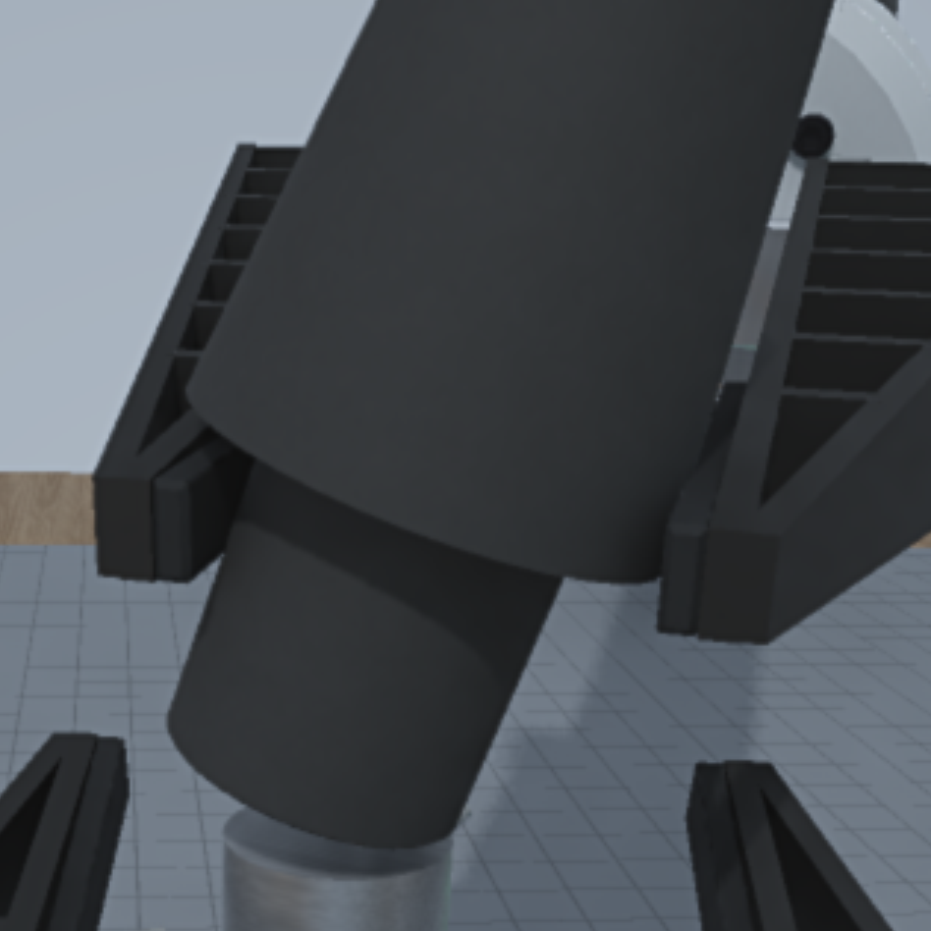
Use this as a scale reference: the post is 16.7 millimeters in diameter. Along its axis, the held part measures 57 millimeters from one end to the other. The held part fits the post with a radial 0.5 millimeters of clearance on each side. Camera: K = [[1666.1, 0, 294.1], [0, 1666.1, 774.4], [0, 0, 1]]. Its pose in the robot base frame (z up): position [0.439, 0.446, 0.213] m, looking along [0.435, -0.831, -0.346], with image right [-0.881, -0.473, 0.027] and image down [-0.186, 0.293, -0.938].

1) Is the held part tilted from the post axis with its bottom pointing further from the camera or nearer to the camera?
further

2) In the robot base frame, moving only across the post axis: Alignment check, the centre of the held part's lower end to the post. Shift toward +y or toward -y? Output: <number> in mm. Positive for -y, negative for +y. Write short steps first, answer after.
Move to the right ≈ 2.0 mm, along [-0.89, -0.45, 0.00]
Move further from the camera ≈ 0.6 mm, along [0.45, -0.89, 0.00]
y: 2.0 × -0.45 + 0.6 × -0.89 = -1.4 mm
So: +1.4

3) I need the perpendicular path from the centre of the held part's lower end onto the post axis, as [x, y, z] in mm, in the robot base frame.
[-1.5, -1.5, 0.0]

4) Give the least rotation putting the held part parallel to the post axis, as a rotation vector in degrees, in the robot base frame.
[-5, 18, 0]

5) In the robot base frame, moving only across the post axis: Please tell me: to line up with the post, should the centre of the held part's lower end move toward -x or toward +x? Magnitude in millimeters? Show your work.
Move to the right ≈ 2.0 mm, along [-0.89, -0.45, 0.00]
Move further from the camera ≈ 0.6 mm, along [0.45, -0.89, 0.00]
x: 2.0 × -0.89 + 0.6 × 0.45 = -1.5 mm
So: 1.5 mm -x

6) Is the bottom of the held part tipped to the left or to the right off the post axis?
left

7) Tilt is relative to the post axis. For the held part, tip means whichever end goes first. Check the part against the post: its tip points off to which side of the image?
Left

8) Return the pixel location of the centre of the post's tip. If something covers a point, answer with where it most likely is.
(337, 833)

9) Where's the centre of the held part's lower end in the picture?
(312, 767)

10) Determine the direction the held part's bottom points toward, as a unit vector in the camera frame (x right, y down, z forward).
[-0.33, 0.86, 0.39]

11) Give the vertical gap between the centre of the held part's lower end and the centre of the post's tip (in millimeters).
5.2

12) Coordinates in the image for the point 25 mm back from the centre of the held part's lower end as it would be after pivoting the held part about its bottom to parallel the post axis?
(324, 411)

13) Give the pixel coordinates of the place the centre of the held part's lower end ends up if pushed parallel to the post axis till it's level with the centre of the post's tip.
(310, 836)

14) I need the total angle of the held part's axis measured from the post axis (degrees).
18
